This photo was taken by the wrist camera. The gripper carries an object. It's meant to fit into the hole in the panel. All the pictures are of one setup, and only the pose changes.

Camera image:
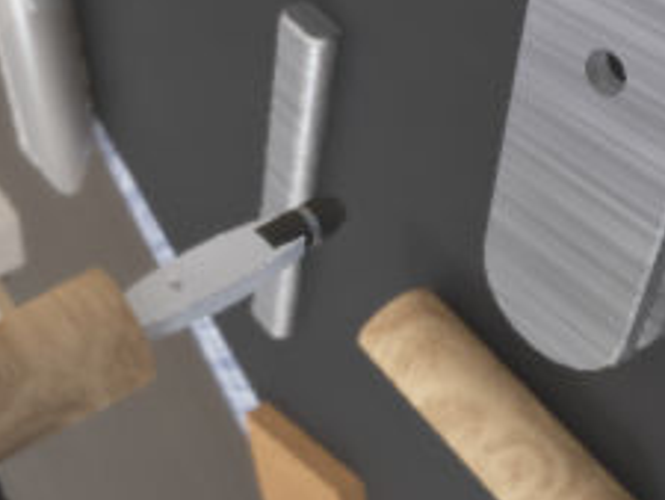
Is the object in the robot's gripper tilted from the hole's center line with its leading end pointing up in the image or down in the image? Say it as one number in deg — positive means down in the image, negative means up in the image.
0
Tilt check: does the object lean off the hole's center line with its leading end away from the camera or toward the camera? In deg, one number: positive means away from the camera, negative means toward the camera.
0
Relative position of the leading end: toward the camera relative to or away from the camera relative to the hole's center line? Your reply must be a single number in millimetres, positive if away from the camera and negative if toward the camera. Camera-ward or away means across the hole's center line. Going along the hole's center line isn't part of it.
+2
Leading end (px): (338, 208)
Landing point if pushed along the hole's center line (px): (590, 73)

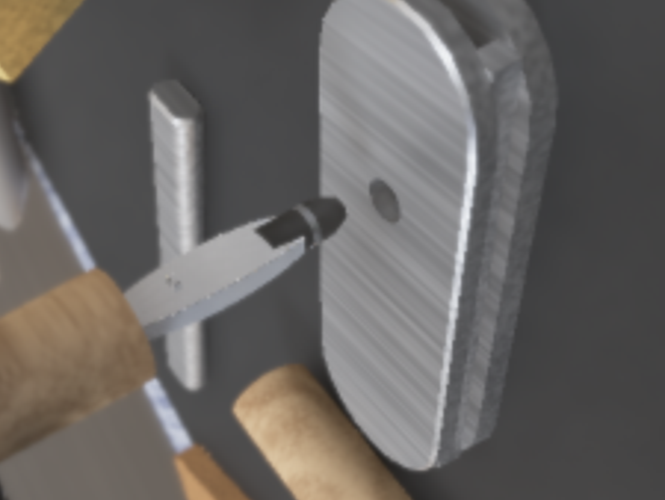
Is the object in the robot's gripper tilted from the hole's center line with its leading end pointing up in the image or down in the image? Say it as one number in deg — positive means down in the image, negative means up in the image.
-1
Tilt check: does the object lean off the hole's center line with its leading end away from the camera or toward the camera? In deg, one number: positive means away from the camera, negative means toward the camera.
+2
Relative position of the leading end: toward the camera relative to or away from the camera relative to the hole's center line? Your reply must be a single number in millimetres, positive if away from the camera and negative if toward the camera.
0
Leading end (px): (338, 208)
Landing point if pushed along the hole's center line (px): (375, 188)

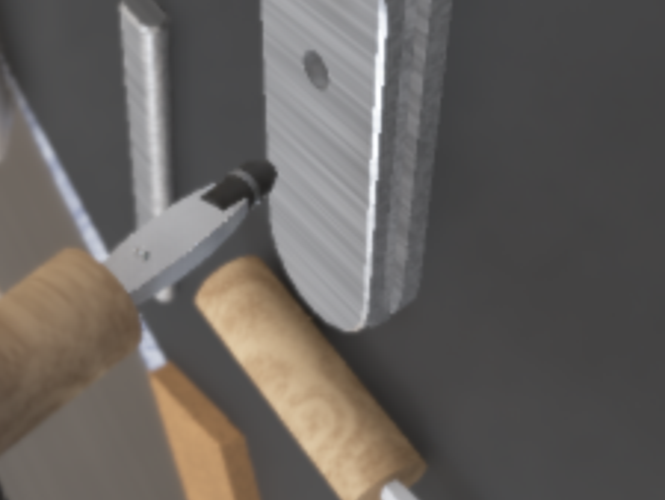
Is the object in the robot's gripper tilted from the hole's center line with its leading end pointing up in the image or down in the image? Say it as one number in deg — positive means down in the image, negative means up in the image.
-9
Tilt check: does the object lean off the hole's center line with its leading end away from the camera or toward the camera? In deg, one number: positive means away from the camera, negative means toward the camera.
+14
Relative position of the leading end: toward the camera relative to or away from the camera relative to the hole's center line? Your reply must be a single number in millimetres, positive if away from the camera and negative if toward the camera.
-7
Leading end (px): (267, 170)
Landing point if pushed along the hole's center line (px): (372, 115)
